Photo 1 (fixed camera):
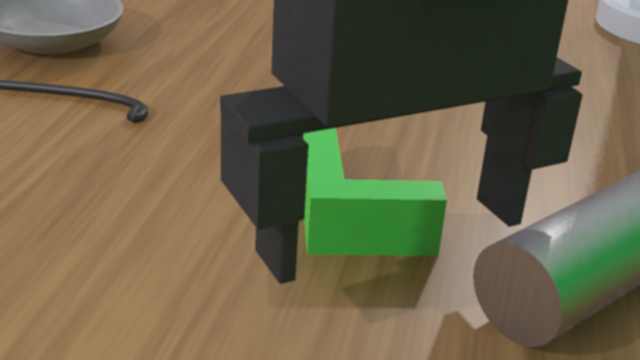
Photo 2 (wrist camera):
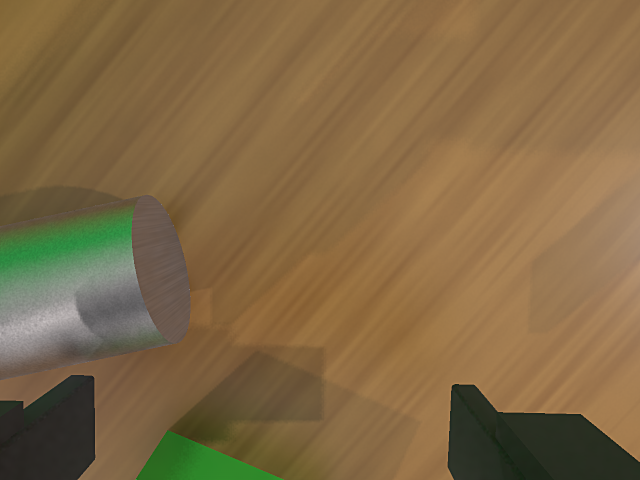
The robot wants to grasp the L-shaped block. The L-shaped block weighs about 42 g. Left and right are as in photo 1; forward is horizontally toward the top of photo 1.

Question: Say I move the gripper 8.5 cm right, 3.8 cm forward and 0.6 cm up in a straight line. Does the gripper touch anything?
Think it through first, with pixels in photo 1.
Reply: Path of the gripper's tip: [393, 236] to [594, 183]
Height above the table: 2.9 cm to 3.5 cm
After 1.5 cm, a finger hits the steel rod at [552, 215].
Answer: Yes.
